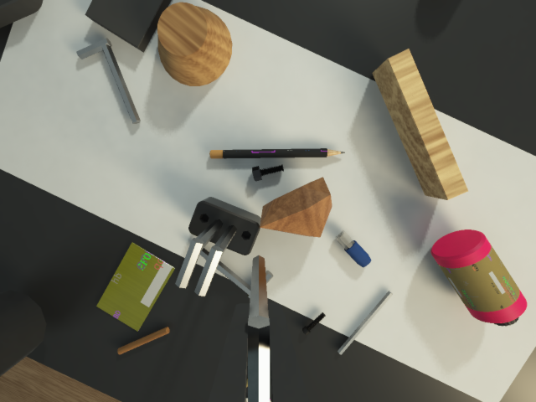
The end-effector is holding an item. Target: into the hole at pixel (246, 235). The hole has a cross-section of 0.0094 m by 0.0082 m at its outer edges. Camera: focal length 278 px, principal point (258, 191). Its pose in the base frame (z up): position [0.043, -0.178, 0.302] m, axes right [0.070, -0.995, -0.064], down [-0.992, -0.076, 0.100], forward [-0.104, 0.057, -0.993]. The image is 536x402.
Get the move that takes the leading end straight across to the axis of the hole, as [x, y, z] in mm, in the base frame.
[-2.9, 16.2, 0.0]
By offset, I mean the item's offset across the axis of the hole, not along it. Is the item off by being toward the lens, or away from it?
Toward the lens, 6.4 mm.
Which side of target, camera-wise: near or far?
Near.
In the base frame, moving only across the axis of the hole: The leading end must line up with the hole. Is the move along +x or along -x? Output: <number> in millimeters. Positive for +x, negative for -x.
-2.9
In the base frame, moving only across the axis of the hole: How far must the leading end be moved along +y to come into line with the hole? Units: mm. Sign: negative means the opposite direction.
+16.2
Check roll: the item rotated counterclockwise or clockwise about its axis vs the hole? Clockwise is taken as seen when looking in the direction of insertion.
counterclockwise
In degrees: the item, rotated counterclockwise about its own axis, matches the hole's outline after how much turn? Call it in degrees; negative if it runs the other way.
-22
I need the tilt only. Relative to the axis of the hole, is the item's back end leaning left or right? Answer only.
right
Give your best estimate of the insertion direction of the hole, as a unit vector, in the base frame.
[0.00, 0.00, -1.00]
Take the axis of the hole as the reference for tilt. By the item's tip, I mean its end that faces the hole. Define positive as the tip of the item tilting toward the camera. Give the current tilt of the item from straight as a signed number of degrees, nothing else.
-3
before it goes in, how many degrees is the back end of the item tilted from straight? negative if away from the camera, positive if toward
+3°
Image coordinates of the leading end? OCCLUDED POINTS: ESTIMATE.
(258, 261)
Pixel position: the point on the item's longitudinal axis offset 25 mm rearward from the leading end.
(258, 275)
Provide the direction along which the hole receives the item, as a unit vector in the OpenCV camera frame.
[0.06, -0.10, 0.99]
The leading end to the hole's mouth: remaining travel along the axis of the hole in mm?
Unclear at this size: roughly 62 to 90 mm. A closer look would help.
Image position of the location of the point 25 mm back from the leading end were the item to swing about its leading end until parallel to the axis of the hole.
(255, 276)
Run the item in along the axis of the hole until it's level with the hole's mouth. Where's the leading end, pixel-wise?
(263, 233)
